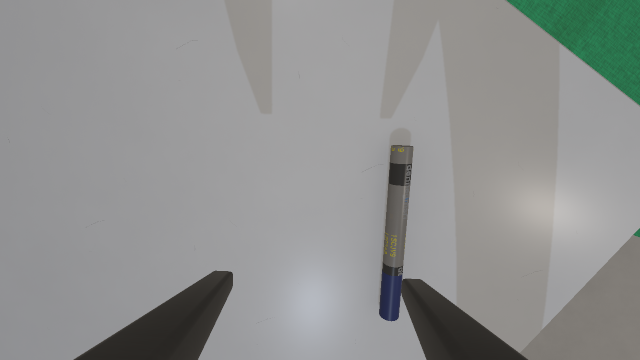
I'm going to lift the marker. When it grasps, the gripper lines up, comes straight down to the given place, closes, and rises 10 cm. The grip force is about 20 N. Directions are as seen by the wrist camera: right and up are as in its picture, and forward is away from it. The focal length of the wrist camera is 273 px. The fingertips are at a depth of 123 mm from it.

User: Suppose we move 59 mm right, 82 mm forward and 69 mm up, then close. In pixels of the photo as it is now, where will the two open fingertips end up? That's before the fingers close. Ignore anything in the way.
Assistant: [346, 147] and [447, 151]

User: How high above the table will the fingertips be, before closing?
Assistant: 3 mm

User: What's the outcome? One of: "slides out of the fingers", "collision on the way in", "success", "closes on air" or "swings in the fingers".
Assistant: success

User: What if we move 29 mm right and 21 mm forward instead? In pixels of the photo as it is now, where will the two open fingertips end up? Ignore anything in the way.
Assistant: [300, 265] and [445, 271]

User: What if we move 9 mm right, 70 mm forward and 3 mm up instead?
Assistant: [277, 238] and [384, 242]

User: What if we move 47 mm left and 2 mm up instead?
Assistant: [129, 274] and [297, 281]

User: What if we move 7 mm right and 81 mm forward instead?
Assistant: [276, 239] and [378, 244]

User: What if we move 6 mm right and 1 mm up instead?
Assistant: [245, 275] and [414, 282]

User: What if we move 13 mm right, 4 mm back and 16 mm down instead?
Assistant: [259, 318] and [433, 325]

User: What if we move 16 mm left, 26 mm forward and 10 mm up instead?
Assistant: [218, 243] and [358, 249]

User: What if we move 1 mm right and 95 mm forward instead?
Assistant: [271, 236] and [366, 239]
